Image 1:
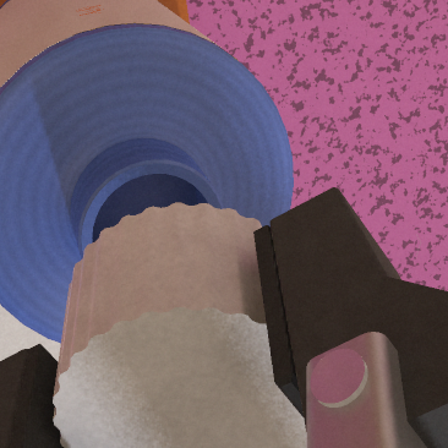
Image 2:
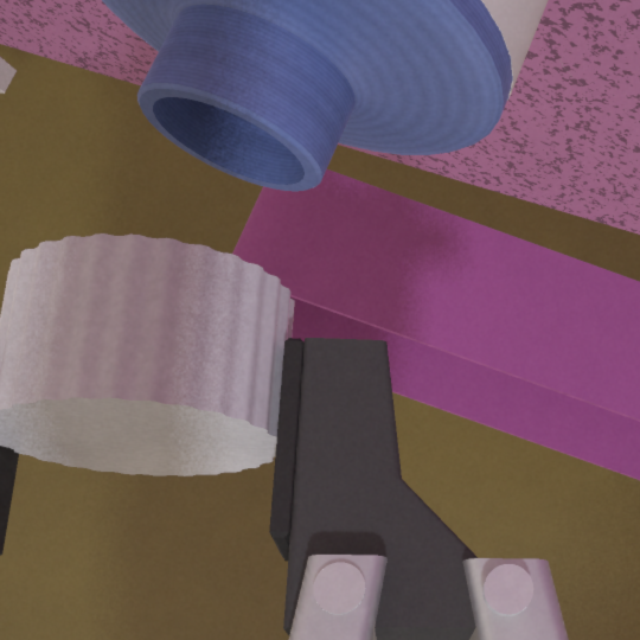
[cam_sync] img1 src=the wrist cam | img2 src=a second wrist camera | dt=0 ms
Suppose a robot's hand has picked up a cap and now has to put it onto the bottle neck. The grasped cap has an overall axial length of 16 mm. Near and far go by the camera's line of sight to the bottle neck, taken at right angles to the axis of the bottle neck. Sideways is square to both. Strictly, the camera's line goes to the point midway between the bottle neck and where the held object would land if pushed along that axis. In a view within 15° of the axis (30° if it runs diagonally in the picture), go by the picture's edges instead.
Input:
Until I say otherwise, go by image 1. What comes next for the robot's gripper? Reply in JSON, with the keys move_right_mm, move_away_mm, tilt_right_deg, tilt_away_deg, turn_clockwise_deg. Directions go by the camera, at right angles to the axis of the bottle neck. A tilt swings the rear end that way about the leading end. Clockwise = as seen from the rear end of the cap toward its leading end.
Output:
{"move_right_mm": 0.0, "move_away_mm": -0.3, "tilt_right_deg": 17, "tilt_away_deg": -10, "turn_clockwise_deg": 0}
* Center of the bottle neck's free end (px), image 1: (153, 233)
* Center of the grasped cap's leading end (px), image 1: (186, 299)
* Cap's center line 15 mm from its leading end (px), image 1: (190, 408)
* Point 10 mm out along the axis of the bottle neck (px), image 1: (169, 266)
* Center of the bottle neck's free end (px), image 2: (229, 143)
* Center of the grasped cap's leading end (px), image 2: (156, 293)
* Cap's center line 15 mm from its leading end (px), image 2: (138, 435)
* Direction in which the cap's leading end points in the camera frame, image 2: [-0.02, -0.93, 0.36]
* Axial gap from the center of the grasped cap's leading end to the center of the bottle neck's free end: 18 mm
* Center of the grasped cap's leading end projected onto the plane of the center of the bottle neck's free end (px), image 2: (229, 142)
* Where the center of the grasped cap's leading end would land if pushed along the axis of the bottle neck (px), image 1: (155, 235)
